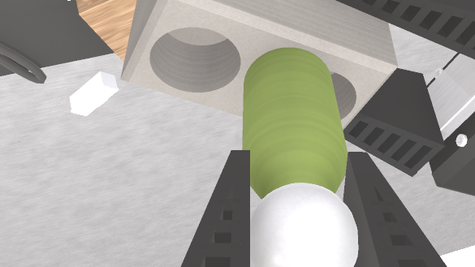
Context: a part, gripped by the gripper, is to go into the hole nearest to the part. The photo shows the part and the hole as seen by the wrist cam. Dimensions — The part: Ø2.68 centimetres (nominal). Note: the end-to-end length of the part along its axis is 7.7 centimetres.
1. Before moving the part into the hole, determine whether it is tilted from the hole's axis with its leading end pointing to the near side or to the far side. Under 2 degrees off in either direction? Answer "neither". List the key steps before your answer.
Leading end at x=287, y=85
50 mm back along its center line: x=298, y=194
If it were straight, that would be at x=295, y=232
The difference has a component of 31.2 px to the near side
At about 2.33 px/mm, that's 31.2 / 2.33 = 13.4 mm
Its back end leans asin(13.4 / 50) = 16° that way, so its leading end points to the far side
Answer: far side
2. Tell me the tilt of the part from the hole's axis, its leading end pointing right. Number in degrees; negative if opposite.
-2
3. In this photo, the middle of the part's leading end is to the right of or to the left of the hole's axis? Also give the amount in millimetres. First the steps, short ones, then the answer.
Leading end at x=287, y=85, hole at x=313, y=99
Gap along the axis ≈ 3.6 mm
Pushed straight in, it lands at x=287, y=77
Its miss has a component of 24.1 px left
Scale that way ≈ 3.22 px/mm
Offset = 24.1 / 3.22 = 7.5 mm
Answer: left, 7.5 mm
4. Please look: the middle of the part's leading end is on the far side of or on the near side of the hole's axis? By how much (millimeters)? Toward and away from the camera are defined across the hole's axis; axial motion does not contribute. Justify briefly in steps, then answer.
Leading end at x=287, y=85, hole at x=313, y=99
Gap along the axis ≈ 3.6 mm
Pushed straight in, it lands at x=287, y=77
Its miss has a component of 24.3 px to the near side
Scale that way ≈ 2.21 px/mm
Offset = 24.3 / 2.21 = 11.0 mm
Answer: near side, 11.0 mm
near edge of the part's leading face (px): x=284, y=48
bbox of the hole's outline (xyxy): [270, 69, 356, 127]
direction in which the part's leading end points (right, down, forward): [0.01, -0.46, 0.89]
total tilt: 16 degrees
